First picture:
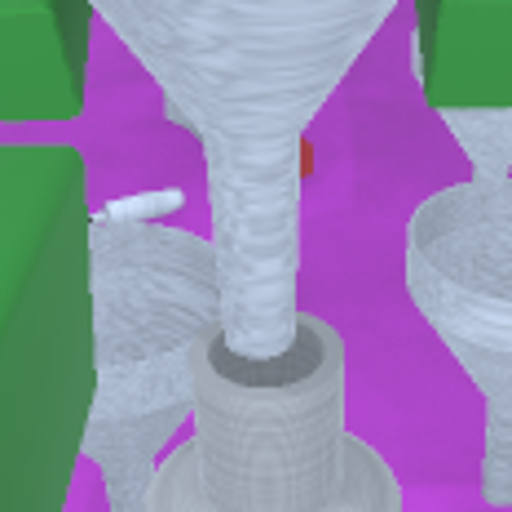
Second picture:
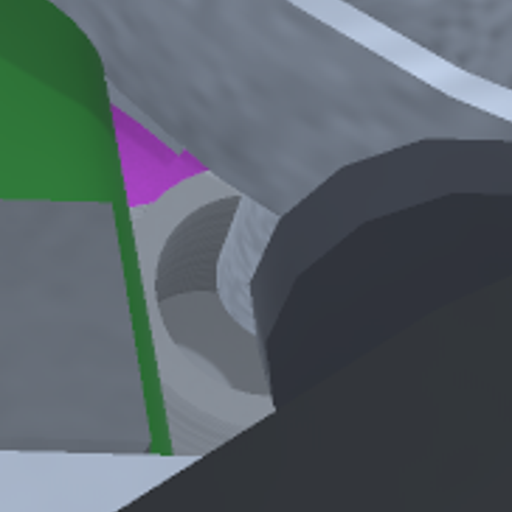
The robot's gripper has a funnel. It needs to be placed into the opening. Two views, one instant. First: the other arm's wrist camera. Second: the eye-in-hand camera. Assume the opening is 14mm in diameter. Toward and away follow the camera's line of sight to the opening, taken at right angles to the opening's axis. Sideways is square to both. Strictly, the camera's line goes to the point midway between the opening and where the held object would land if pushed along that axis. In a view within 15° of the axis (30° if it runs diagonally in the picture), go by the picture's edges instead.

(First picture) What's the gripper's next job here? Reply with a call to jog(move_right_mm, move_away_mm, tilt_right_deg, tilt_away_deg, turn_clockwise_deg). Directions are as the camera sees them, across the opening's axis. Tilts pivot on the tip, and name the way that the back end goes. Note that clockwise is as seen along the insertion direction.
jog(0.8, -0.1, 0, 0, 0)
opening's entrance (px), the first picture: (266, 351)
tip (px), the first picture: (259, 337)
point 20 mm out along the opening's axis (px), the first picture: (261, 202)
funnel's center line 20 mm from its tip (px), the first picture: (254, 185)
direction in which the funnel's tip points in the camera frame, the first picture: [0.02, 0.82, 0.58]
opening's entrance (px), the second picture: (261, 292)
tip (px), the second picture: (279, 281)
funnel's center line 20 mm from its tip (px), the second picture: (358, 149)
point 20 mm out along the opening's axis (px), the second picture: (335, 165)
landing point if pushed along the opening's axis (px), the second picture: (272, 293)
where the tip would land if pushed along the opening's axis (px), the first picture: (260, 351)
